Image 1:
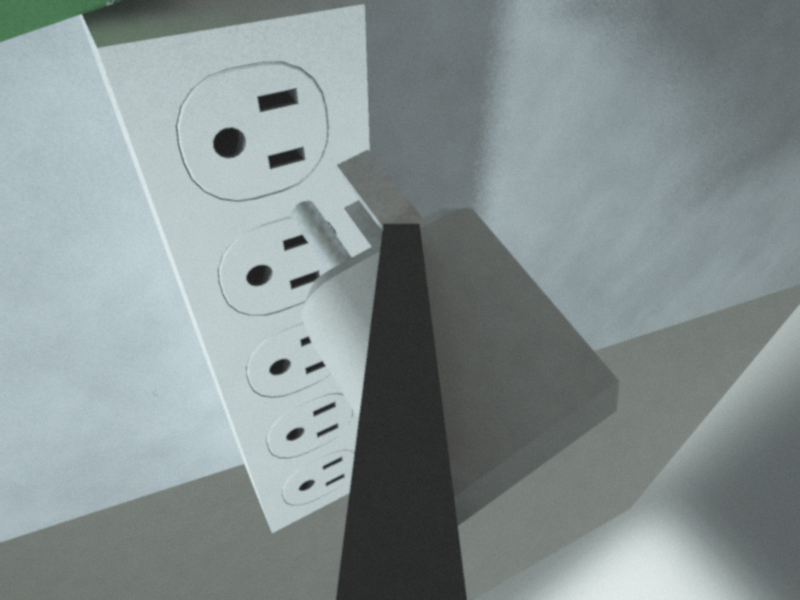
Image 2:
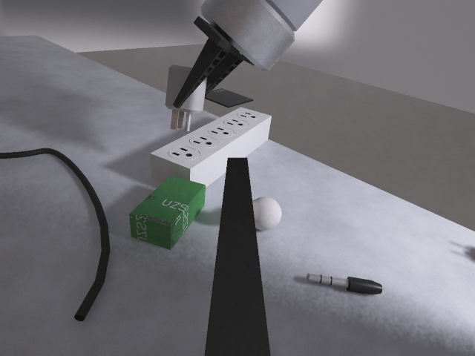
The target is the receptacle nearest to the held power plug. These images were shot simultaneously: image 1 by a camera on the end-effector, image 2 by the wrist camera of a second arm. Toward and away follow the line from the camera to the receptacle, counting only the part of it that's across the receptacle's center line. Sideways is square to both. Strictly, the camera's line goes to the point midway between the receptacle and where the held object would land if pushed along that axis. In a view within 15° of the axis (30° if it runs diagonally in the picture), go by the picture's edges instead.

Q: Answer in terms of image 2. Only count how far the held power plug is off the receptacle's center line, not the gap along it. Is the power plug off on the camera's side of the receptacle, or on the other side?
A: the other side
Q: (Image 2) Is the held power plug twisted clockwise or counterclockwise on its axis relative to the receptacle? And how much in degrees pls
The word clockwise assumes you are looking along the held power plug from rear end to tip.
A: counterclockwise, 11°
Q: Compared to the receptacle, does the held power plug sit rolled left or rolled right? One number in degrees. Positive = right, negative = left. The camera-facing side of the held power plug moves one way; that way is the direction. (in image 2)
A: 11
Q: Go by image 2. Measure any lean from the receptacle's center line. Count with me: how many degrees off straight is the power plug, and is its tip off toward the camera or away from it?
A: 16 degrees, toward the camera.
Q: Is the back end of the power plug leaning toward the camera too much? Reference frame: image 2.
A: No
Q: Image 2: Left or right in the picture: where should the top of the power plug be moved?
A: Left
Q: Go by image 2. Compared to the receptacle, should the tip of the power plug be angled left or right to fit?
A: Right.
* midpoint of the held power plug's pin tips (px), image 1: (330, 193)
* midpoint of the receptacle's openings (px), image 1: (258, 136)
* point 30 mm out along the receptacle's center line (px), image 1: (318, 213)
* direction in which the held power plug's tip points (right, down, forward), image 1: [-0.54, -0.75, 0.37]
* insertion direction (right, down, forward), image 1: [-0.50, -0.60, 0.62]
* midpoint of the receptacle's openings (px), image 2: (184, 153)
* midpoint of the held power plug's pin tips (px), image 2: (181, 130)
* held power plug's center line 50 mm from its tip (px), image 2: (187, 76)
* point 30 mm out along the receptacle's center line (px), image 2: (184, 124)
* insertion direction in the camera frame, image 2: [-0.10, 0.85, 0.52]
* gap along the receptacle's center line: 22.3 mm
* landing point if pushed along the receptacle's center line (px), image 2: (181, 150)
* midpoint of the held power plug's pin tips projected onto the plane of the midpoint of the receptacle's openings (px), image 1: (285, 140)
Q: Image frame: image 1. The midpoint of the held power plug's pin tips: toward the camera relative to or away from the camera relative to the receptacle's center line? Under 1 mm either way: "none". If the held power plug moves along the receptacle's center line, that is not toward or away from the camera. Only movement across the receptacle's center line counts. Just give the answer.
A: away
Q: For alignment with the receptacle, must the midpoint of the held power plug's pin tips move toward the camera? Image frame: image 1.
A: yes
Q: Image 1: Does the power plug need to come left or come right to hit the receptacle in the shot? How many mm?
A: Left, 3.6 mm
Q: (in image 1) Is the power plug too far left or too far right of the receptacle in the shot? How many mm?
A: Right, 3.6 mm
